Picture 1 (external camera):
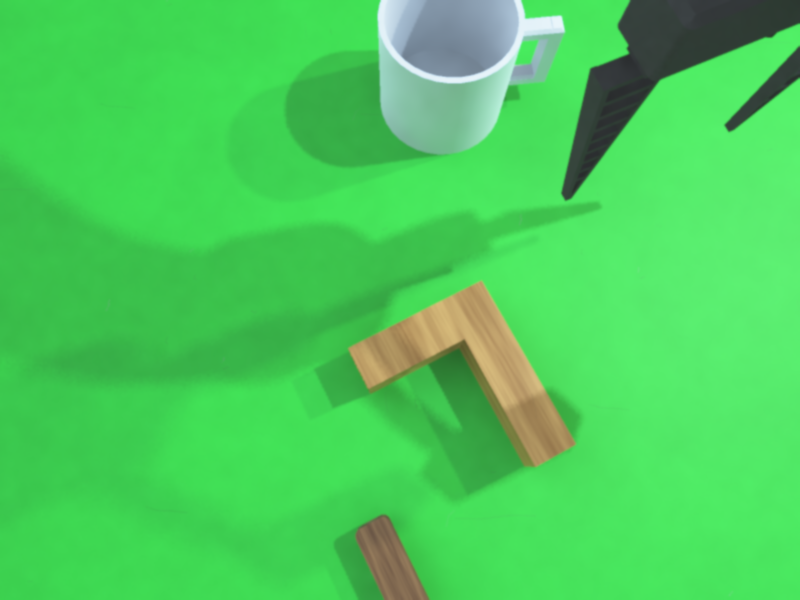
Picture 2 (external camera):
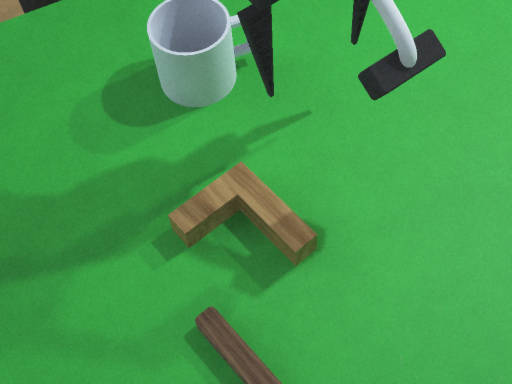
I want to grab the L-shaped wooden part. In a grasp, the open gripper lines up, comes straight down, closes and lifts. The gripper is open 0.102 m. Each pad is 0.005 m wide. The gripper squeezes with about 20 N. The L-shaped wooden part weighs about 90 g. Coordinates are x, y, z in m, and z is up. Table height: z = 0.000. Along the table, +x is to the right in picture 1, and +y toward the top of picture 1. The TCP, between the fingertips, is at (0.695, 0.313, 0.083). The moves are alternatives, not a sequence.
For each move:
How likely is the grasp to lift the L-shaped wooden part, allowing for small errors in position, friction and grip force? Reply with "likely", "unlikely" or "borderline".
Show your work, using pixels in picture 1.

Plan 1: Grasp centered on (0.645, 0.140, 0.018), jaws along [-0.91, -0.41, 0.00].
Open fingertips: (474, 513) and (626, 440)
Their height above the table: 0.018 m
Way in: clear.
Between the pads: nothing. They close 0.008 m to the side of it.
Answer: unlikely

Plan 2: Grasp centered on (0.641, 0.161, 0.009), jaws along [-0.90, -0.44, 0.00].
Open fingertips: (466, 478) and (610, 404)
Their height above the table: 0.009 m
Way in: clear.
The fingers overlap it by 0.022 m from their tips.
Width at the pads: 0.027 m
Once gripped, the pads press on it head-on.
Weight: about 90 g
Center of mass: (467, 364), 0.064 m horizontally from the middle of where it's gripped
The pads can hold that.
Answer: likely

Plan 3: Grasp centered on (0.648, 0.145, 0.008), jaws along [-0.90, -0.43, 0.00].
Open fingertips: (478, 506) and (623, 432)
Their height above the table: 0.008 m
Way in: clear.
Between the pads: nothing. They close 0.005 m to the side of it.
Answer: unlikely

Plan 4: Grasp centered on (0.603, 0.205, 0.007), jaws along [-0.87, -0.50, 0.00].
Open fingertips: (405, 410) and (541, 332)
Their height above the table: 0.007 m
Way in: clear.
The fingers overlap it by 0.024 m from their tips.
Width at the pads: 0.027 m
Once gripped, the pads press on it head-on.
Weight: about 90 g
Center of mass: (467, 364), 0.017 m horizontally from the middle of where it's gripped
The pads can hold that.
Answer: likely

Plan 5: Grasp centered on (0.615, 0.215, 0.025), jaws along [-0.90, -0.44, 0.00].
Open fingertips: (424, 385) and (570, 314)
Their height above the table: 0.025 m
Way in: clear.
The fingers overlap it by 0.005 m from their tips.
Width at the pads: 0.027 m
Once gripped, the pads press on it head-on.
Weight: about 90 g
Center of mass: (467, 364), 0.016 m horizontally from the middle of where it's gripped
The pads can hold that.
Answer: likely

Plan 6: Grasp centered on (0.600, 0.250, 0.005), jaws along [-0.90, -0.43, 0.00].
Open fingertips: (398, 335) and (535, 271)
Their height above the table: 0.005 m
Way in: a finger hits the L-shaped wooden part at (394, 333).
Answer: unlikely

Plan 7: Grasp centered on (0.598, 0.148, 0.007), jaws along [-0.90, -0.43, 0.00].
Open fingertips: (393, 500) and (541, 426)
Their height above the table: 0.007 m
Way in: a finger hits the L-shaped wooden part at (559, 425).
Answer: unlikely
